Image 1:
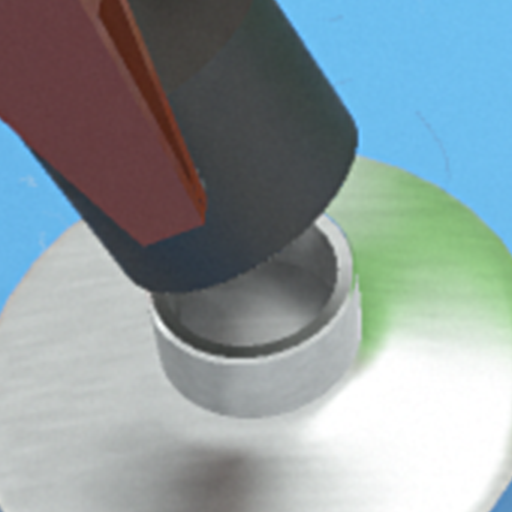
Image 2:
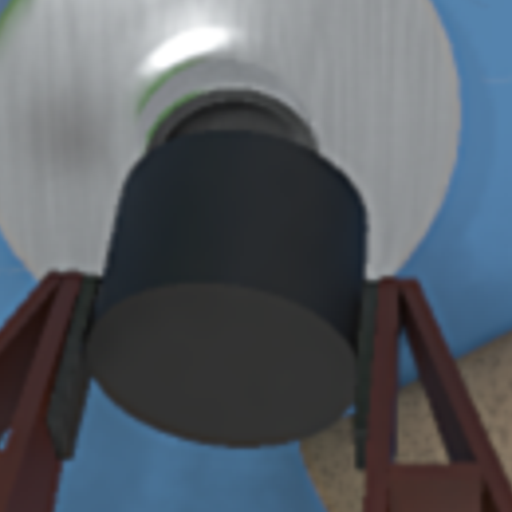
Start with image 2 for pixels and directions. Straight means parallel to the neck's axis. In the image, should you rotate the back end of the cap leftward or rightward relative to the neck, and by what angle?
Rightward, 17.0°

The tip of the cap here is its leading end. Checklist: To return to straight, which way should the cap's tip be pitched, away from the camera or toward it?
The tip should be pitched 22.4° away from the camera.
